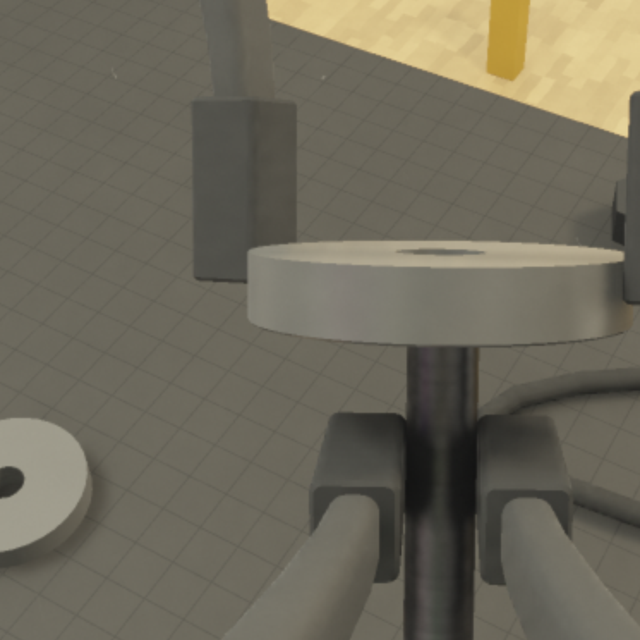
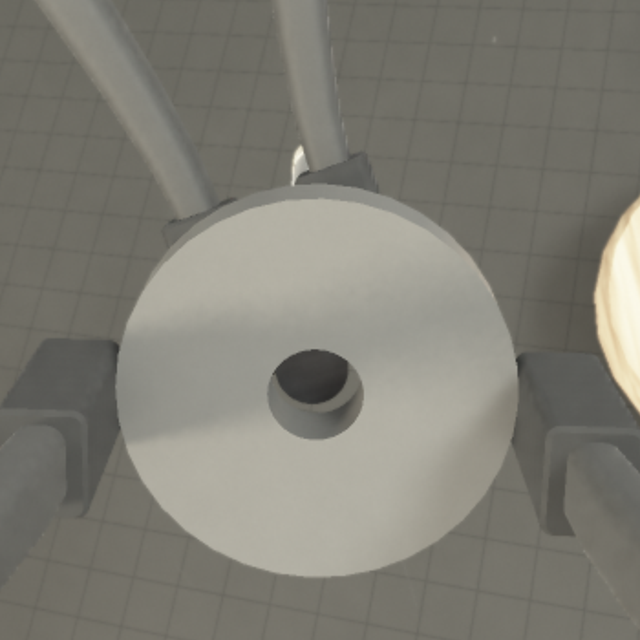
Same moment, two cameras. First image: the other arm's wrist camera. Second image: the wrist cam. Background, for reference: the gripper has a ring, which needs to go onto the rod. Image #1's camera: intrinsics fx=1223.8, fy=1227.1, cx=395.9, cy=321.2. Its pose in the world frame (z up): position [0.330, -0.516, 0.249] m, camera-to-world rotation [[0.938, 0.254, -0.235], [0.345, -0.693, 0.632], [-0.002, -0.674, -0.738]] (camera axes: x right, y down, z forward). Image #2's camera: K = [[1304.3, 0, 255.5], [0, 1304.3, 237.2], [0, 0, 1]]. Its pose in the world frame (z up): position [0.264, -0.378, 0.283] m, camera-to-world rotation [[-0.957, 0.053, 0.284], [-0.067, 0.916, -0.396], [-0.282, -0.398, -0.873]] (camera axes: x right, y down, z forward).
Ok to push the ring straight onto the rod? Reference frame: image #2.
Yes. It's lined up and straight, so guide it straight on.
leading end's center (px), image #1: (439, 320)
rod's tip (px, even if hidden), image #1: (443, 322)
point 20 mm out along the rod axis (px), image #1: (446, 148)
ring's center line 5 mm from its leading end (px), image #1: (440, 277)
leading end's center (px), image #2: (316, 370)
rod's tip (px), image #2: (311, 370)
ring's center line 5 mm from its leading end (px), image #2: (315, 385)
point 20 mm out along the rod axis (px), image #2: (309, 438)
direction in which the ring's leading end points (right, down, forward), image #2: [0.05, -0.25, 0.97]
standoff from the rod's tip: 0.2 mm
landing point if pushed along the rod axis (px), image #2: (316, 369)
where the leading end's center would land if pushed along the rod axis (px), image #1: (439, 321)

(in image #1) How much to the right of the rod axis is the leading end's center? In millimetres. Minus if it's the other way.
-0.5
